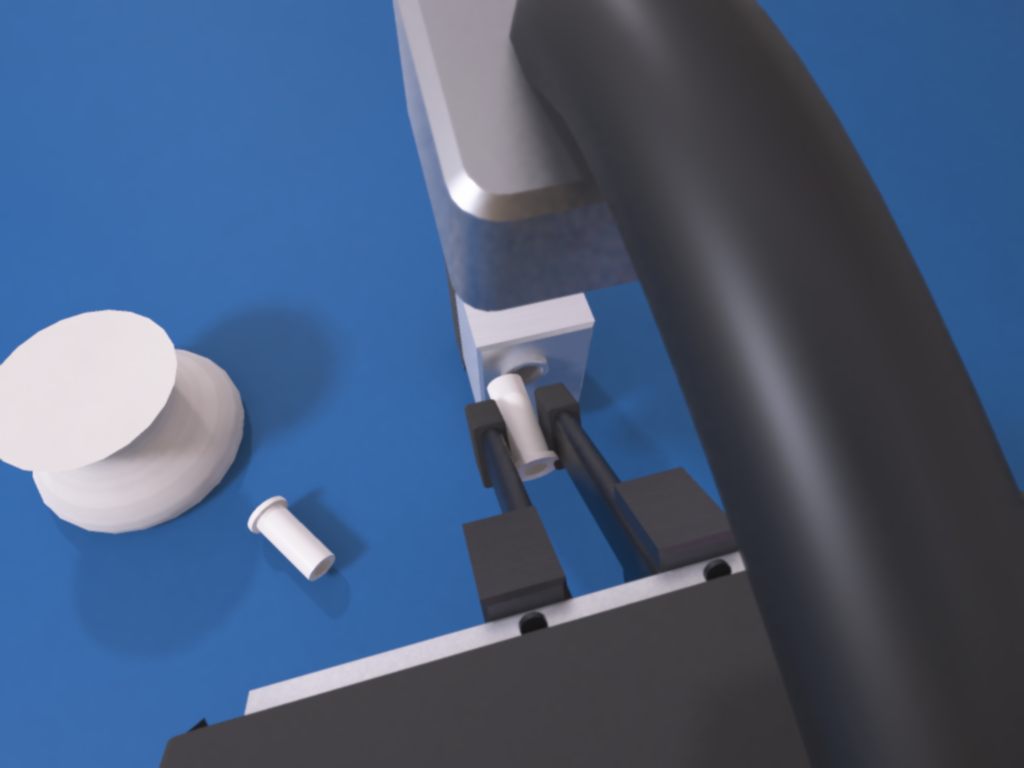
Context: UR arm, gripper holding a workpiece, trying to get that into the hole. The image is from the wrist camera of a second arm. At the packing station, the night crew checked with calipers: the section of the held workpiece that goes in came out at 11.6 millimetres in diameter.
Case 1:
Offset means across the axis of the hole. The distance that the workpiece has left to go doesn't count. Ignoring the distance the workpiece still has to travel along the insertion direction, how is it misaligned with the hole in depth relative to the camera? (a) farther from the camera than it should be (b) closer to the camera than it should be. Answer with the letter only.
b
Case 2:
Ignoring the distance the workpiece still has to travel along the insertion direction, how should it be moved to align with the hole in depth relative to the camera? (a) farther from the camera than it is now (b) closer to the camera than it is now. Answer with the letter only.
a
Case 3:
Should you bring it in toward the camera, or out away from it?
Out away from it
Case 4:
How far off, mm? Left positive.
8 mm
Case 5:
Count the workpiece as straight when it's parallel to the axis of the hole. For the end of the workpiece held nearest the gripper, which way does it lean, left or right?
right
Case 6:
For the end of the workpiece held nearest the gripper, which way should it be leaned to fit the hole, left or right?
left
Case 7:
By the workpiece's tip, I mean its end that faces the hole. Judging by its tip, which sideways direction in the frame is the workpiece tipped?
Left
